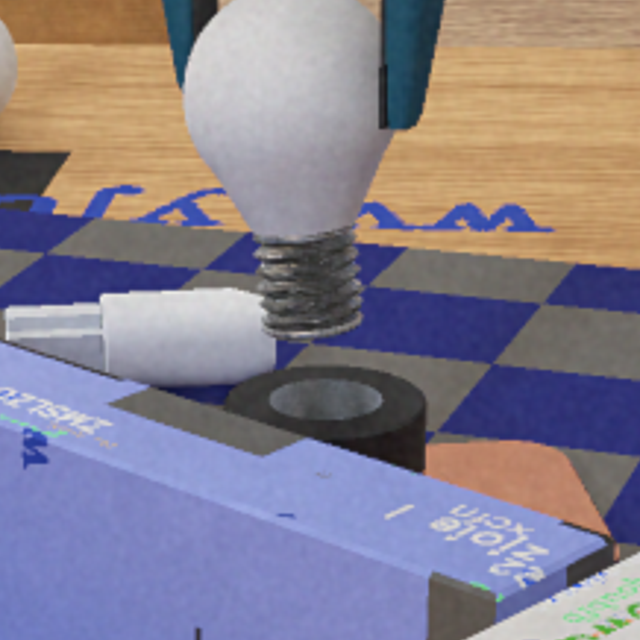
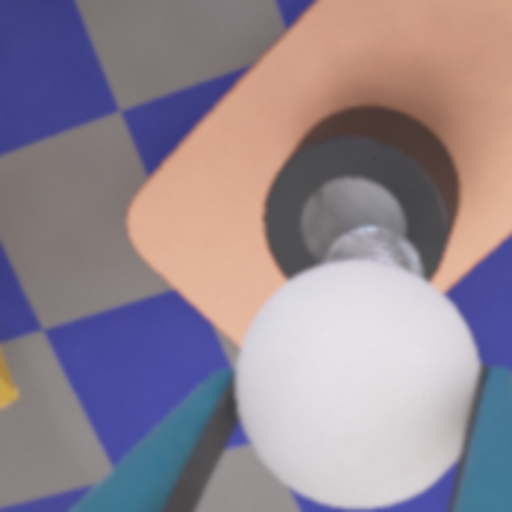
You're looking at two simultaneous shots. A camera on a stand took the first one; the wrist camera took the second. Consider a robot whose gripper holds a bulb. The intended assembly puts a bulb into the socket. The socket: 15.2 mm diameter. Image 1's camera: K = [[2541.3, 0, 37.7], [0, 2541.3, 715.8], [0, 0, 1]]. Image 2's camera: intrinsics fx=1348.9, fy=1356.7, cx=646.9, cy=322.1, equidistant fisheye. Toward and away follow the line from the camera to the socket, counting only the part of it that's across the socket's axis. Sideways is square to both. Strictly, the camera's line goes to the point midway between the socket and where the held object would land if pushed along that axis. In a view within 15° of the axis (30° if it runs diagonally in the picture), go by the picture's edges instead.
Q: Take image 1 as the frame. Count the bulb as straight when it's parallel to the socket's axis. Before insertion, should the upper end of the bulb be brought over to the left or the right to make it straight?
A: right

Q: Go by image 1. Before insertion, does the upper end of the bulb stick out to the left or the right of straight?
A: left

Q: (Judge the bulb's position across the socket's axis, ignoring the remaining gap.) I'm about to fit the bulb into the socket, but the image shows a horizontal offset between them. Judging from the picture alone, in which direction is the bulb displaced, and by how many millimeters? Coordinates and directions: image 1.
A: Left, 1.8 mm.

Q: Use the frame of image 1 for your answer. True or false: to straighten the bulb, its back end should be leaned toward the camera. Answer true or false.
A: true

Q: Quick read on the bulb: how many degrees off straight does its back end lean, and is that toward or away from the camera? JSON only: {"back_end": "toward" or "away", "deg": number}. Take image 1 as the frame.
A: {"back_end": "away", "deg": 4}

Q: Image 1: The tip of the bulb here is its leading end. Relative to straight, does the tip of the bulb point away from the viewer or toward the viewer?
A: toward

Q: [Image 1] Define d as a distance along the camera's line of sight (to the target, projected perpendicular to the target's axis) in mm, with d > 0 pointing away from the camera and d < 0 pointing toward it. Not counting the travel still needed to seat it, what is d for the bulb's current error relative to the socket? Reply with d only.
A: 4.7

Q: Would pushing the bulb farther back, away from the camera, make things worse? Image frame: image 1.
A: Yes

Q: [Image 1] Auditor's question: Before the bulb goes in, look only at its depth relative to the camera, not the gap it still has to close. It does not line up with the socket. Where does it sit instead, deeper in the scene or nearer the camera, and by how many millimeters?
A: Deeper in the scene, 4.7 mm
